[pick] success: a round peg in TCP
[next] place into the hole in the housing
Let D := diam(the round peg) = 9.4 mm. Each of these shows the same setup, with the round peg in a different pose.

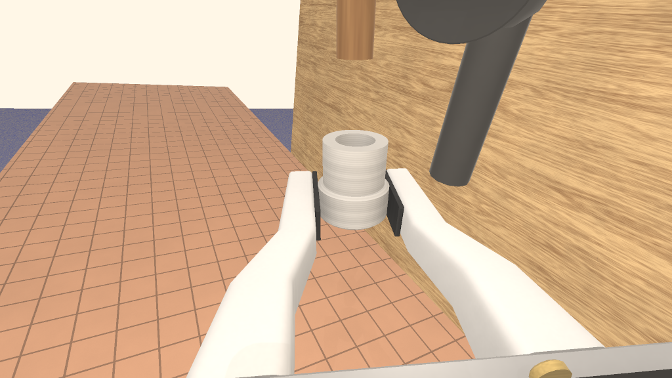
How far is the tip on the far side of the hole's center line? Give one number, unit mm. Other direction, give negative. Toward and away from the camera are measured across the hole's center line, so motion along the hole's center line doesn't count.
1.1
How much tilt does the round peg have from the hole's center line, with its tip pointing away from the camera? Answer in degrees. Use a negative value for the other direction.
0
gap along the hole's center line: 21.3 mm

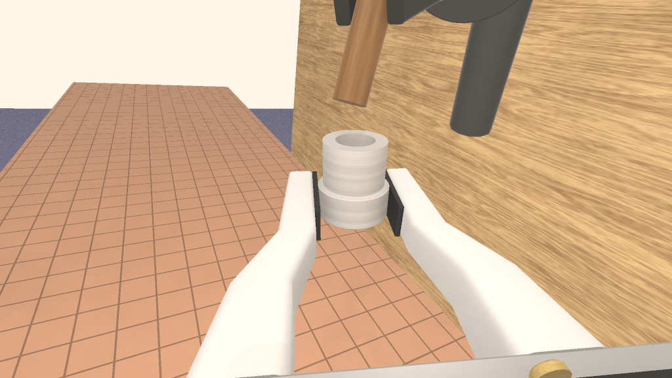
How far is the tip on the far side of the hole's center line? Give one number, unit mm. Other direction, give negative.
0.2
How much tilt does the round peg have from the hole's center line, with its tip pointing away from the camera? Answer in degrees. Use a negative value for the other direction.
-17
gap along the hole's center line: 10.2 mm

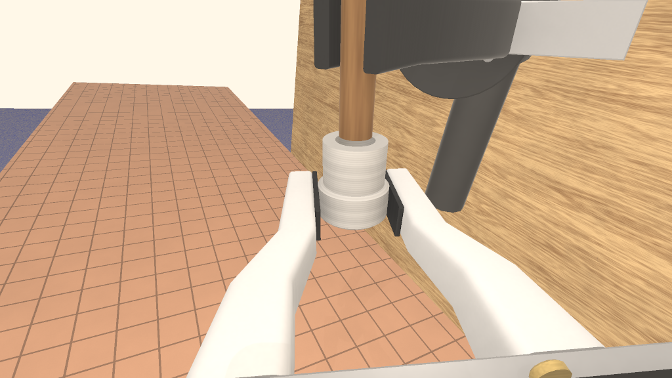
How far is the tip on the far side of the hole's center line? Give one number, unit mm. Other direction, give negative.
0.0
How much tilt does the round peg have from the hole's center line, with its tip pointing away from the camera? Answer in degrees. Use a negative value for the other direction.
0
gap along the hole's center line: 1.2 mm

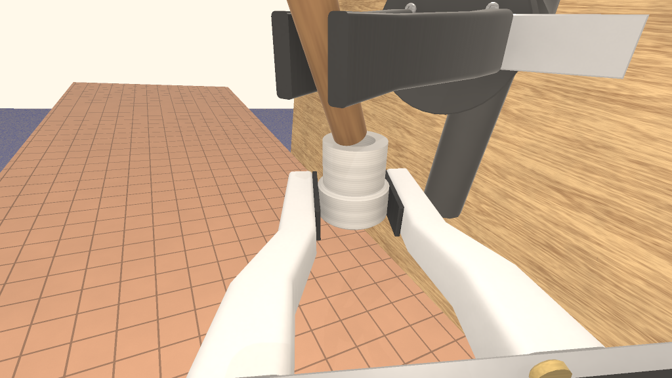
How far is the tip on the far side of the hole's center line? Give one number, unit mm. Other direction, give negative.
-2.3
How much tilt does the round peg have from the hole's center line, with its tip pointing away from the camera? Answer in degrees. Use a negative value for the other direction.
25
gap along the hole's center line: 2.5 mm

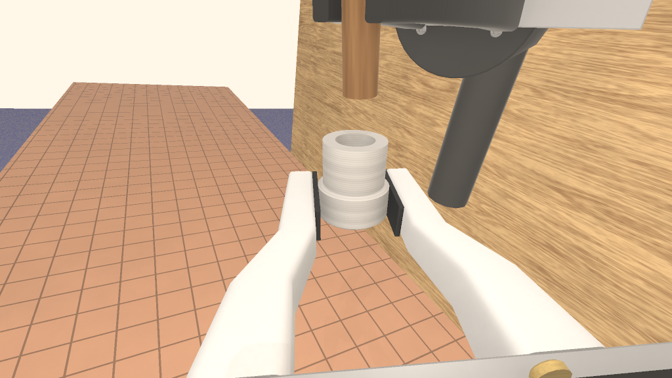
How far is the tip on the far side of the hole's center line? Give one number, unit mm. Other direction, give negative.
1.4
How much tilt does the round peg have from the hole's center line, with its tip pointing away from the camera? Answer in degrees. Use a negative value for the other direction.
5
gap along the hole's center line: 12.3 mm

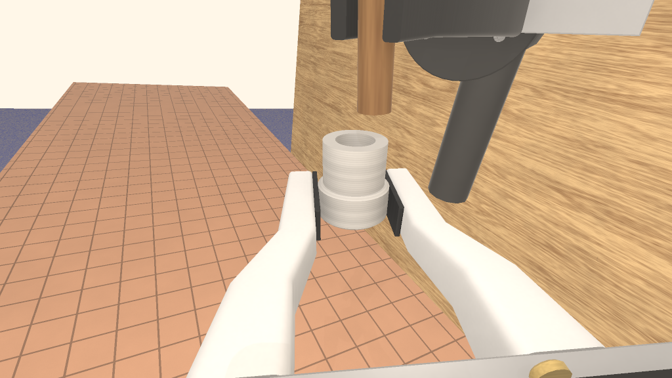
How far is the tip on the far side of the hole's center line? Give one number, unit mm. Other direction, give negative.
2.0
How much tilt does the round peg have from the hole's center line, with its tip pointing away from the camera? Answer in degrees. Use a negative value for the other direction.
-1
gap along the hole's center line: 7.7 mm

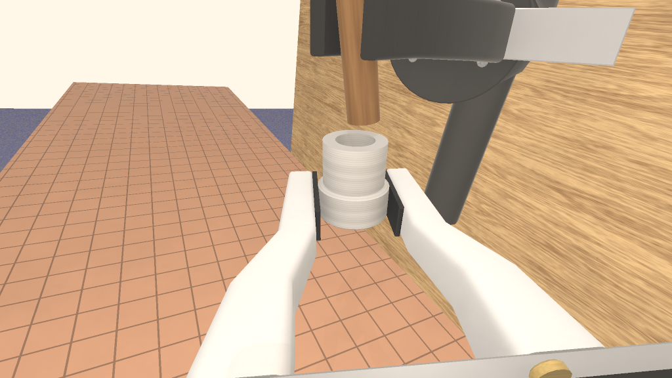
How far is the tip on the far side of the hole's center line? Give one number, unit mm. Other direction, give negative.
3.8
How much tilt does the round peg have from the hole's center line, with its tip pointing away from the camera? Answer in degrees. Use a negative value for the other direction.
2
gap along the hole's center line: 4.5 mm

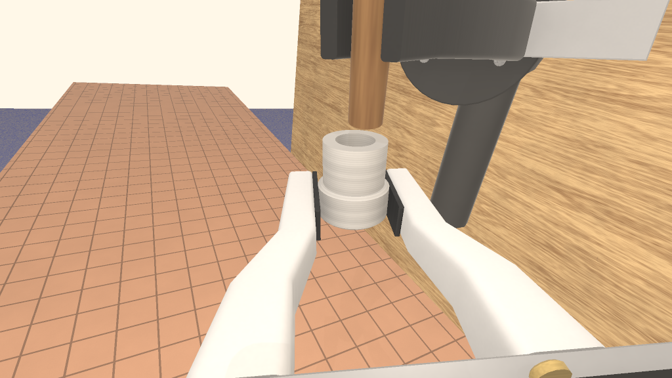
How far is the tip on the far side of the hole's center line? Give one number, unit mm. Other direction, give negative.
-1.4
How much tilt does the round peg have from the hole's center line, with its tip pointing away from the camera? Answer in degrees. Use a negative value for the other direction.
10
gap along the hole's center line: 5.7 mm
